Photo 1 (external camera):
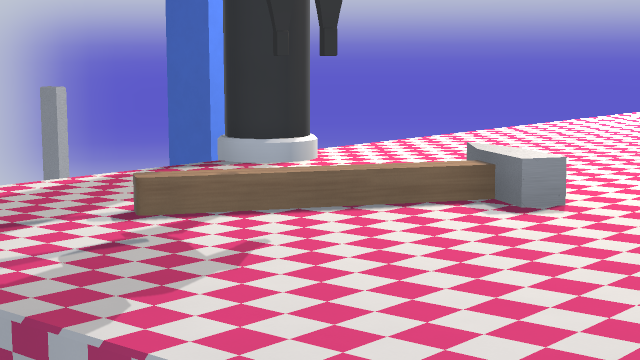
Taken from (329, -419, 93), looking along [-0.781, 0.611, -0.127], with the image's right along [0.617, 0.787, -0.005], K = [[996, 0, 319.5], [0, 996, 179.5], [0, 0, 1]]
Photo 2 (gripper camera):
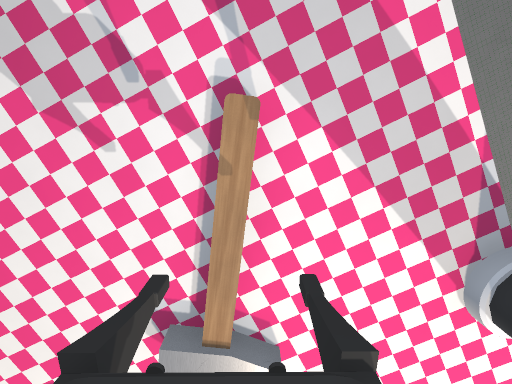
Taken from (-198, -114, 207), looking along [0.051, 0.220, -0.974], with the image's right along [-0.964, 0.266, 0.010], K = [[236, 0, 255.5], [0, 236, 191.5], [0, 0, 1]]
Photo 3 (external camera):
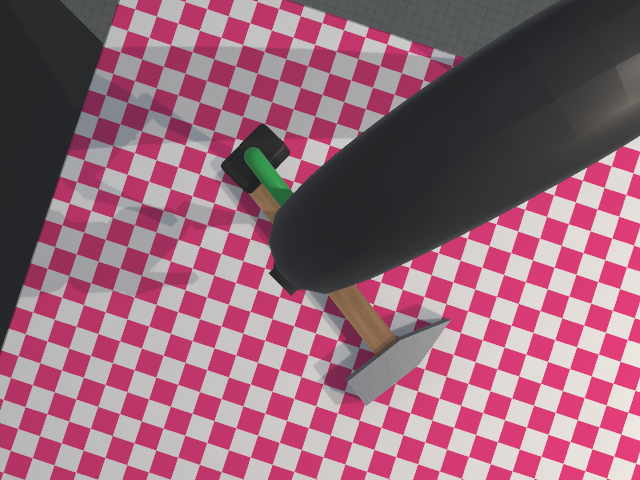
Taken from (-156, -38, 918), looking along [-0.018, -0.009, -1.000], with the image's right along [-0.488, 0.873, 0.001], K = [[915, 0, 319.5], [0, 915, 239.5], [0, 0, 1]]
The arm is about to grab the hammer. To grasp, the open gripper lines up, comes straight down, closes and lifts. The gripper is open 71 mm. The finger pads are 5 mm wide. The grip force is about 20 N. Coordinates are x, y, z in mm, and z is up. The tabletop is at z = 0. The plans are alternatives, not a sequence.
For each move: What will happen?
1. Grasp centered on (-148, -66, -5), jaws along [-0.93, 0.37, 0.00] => A finger hits the table on the way in.
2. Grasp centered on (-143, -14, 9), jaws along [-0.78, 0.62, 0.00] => It swings in the fingers, since they grip too far from its center of mass.
